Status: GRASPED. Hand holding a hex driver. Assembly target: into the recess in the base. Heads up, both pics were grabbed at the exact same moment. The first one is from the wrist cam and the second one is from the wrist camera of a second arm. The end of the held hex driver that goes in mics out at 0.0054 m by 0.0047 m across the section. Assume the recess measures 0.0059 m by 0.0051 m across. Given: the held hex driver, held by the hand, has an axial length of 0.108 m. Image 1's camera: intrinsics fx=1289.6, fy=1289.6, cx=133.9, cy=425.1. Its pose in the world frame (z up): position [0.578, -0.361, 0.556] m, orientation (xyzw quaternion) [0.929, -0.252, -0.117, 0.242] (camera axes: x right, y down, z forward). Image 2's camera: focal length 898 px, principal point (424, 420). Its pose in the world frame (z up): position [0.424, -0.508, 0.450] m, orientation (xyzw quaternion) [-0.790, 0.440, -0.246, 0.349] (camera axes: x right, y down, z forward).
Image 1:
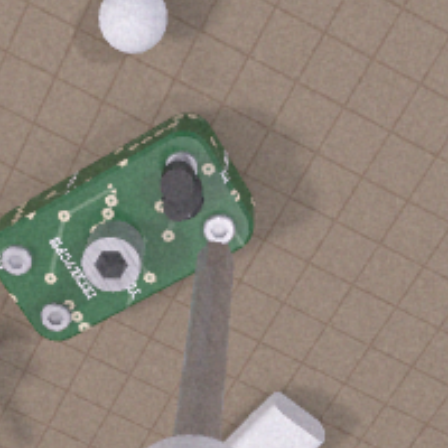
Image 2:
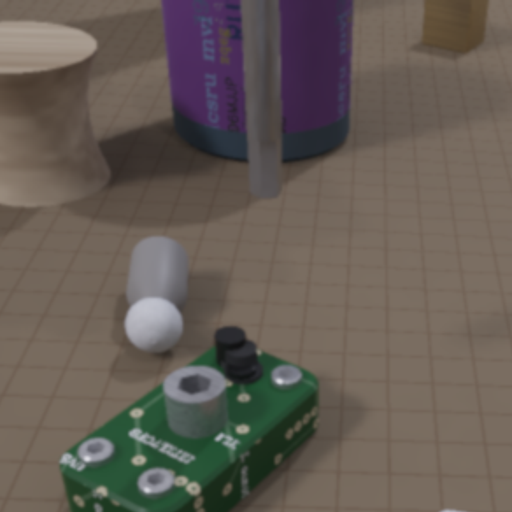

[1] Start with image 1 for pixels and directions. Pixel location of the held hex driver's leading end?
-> (215, 255)

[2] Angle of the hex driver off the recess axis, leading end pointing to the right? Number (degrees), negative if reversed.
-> 0

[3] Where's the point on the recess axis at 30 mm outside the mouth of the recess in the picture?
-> (88, 346)

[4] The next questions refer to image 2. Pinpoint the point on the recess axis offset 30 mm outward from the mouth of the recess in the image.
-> (177, 218)

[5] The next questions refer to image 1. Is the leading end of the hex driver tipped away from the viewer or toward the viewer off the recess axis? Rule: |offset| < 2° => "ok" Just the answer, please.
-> ok

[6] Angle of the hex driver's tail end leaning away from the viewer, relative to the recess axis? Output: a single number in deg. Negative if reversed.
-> 0

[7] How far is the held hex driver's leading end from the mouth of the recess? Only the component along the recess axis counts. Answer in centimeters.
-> 2.5 cm

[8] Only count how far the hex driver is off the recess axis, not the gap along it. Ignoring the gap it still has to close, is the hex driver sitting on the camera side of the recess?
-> Yes

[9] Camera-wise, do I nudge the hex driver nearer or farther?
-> farther

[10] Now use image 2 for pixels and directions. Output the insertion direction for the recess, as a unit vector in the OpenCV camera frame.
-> [-0.08, 0.77, 0.64]

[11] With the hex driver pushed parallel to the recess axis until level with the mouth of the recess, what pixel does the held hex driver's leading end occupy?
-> (270, 320)

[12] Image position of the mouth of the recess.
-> (194, 384)

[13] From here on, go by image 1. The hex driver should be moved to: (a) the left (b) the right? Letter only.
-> a

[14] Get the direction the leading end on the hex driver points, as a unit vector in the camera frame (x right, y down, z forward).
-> [0.10, -0.51, 0.86]

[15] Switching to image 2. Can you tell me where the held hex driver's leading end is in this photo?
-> (266, 193)

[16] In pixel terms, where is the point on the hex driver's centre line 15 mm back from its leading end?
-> (263, 103)

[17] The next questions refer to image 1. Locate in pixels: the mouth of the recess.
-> (111, 264)

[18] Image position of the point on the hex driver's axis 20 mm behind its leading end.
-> (209, 315)

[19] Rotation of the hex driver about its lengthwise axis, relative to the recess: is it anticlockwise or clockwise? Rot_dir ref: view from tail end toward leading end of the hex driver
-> clockwise

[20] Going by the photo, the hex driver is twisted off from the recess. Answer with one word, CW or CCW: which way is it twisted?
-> CW

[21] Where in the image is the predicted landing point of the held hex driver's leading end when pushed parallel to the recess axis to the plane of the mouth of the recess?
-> (222, 194)
